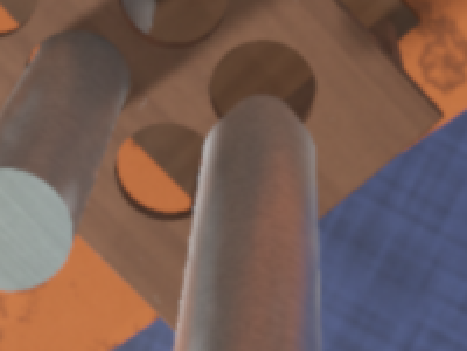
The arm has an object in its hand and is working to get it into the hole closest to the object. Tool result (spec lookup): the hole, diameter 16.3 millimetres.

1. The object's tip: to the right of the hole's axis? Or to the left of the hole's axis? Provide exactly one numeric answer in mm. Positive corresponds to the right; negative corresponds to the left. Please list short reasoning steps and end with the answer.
Leading end at (261, 125), hole at (263, 91)
Gap along the axis ≈ 11.5 mm
Pushed straight in, it lands at (263, 96)
Its miss has a component of 0.8 px to the right
Scale that way ≈ 6.61 px/mm
Offset = 0.8 / 6.61 = 0.1 mm
Answer: 0.1
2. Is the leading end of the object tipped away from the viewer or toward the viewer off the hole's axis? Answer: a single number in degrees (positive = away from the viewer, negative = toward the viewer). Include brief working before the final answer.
If it were straight, the object would be seen about 22° from end-on
It's seen about 27° from end-on
Its rear end leans 27 - 22 = 5° away from the viewer, so its leading end points toward the viewer
Answer: -5
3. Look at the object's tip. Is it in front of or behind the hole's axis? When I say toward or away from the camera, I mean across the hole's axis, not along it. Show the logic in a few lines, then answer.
Leading end at (261, 125), hole at (263, 91)
Gap along the axis ≈ 11.5 mm
Pushed straight in, it lands at (263, 96)
Its miss has a component of 5.1 px away from the viewer
Scale that way ≈ 6.23 px/mm
Offset = 5.1 / 6.23 = 0.8 mm
Answer: Behind
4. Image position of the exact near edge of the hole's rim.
(266, 40)
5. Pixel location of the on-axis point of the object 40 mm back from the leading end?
(251, 290)
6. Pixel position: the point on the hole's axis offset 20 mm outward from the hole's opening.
(259, 144)
